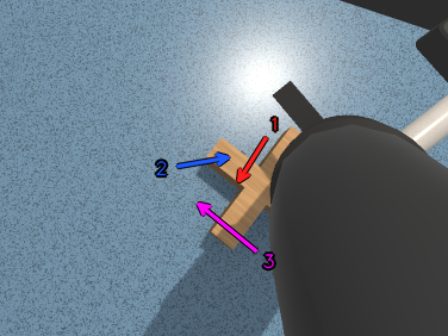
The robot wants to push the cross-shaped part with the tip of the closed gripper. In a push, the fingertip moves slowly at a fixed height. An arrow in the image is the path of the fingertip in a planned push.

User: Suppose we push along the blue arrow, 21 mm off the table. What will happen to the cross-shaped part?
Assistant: It slides, and turns clockwise by about 15° (seen from above).
